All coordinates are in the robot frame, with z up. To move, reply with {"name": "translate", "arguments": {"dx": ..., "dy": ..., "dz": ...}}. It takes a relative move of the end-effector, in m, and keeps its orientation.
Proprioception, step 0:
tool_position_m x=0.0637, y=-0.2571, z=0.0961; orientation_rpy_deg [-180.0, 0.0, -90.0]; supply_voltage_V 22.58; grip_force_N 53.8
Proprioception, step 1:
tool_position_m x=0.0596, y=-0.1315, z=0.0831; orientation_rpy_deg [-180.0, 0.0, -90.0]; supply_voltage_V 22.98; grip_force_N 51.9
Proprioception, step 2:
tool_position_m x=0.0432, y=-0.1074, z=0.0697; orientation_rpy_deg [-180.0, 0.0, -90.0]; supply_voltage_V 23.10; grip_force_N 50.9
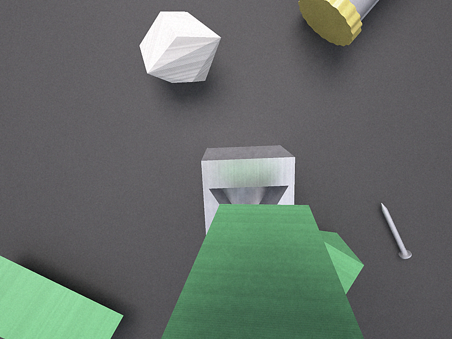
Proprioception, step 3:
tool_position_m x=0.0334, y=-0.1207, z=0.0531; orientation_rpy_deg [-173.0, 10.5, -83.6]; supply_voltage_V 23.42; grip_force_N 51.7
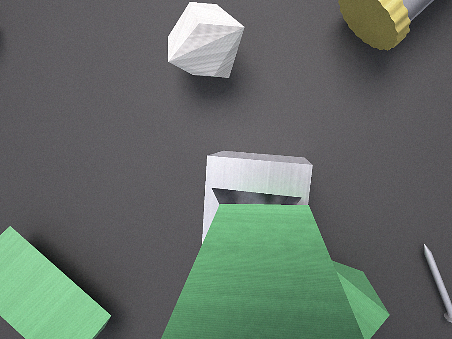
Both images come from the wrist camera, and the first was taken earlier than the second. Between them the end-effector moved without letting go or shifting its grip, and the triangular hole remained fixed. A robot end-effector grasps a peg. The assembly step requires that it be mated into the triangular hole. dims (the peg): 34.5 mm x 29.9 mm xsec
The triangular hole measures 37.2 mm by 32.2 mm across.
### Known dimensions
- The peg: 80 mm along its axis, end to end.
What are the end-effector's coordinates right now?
x=0.0334, y=-0.1207, z=0.0531
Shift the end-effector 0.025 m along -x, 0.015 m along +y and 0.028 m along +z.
{"name": "translate", "arguments": {"dx": -0.0250, "dy": 0.0150, "dz": 0.0280}}
